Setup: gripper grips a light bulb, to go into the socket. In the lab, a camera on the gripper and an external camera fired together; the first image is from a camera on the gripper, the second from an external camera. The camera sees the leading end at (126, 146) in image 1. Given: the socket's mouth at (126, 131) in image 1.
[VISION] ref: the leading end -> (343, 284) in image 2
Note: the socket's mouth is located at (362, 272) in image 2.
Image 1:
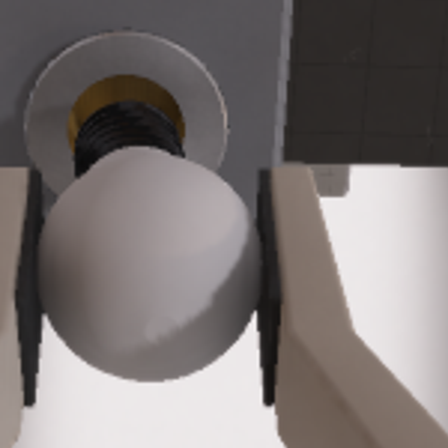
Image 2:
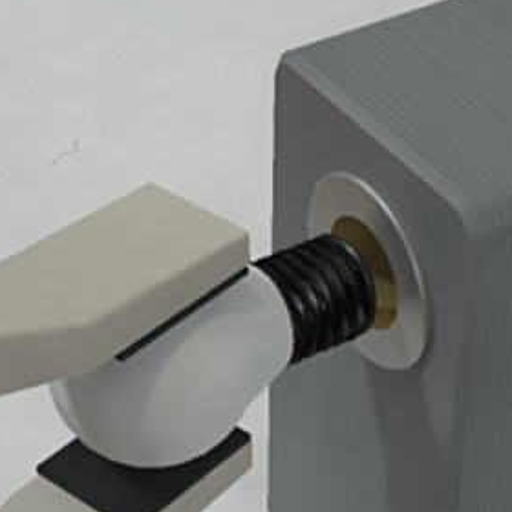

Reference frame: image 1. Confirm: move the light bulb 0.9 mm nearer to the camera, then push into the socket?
No. Swing the light bulb's tail end 6.7° to the left and 6.0° nearer to the camera, pivoting on its leading end. Then make that move, and push it straight in.

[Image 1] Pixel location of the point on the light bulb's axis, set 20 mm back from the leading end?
(141, 223)

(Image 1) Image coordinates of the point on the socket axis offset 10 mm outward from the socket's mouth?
(124, 157)

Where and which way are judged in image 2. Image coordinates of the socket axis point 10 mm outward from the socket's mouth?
(296, 299)

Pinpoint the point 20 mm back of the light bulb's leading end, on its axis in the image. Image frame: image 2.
(217, 334)

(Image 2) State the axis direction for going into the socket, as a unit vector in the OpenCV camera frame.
[0.83, -0.30, 0.47]

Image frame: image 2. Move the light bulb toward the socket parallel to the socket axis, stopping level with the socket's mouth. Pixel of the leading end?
(367, 275)

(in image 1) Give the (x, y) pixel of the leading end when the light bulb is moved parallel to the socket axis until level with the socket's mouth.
(127, 137)

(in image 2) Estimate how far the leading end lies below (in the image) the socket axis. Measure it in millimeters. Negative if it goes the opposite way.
0.5
